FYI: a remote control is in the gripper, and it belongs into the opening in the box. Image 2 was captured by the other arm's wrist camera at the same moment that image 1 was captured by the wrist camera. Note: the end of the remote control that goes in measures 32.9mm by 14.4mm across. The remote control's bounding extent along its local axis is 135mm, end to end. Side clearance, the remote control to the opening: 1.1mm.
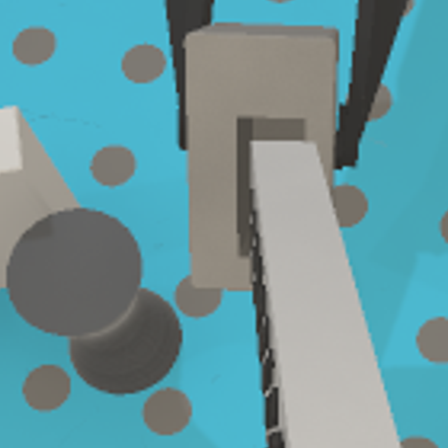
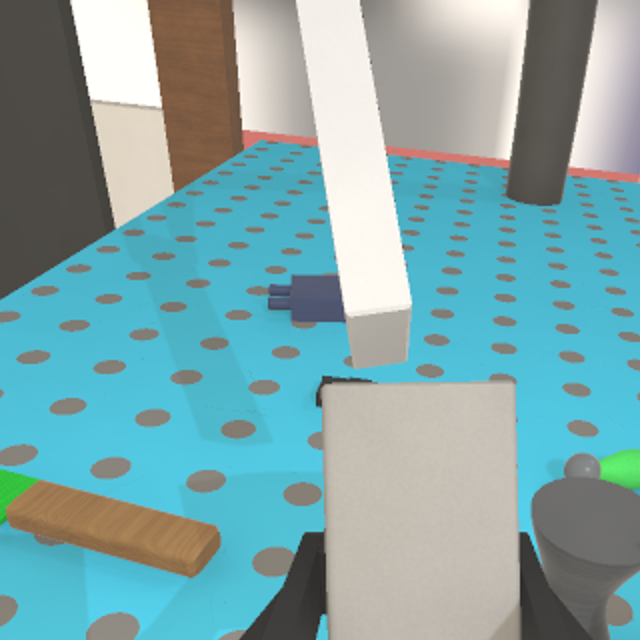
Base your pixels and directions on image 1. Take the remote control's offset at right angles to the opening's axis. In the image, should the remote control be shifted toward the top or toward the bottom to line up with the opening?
Toward the top

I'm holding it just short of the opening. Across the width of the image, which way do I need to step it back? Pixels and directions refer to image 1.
To the left.

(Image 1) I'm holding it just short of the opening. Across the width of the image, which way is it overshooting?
To the right.

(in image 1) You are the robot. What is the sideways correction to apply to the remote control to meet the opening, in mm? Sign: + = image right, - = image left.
-3.9 mm

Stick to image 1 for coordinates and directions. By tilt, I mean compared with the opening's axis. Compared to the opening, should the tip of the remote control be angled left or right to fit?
Right.

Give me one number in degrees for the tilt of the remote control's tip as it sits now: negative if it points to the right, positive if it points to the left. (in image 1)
+7°

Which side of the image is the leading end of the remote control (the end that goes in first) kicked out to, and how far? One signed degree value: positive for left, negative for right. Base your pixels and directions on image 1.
7°

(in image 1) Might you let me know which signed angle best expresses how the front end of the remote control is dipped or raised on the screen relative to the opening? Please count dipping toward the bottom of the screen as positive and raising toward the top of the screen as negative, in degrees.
-10°

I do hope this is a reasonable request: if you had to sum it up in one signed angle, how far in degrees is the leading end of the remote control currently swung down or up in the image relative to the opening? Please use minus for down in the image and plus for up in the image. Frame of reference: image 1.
+10°

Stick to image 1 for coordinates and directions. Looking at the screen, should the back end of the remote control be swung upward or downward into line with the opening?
upward
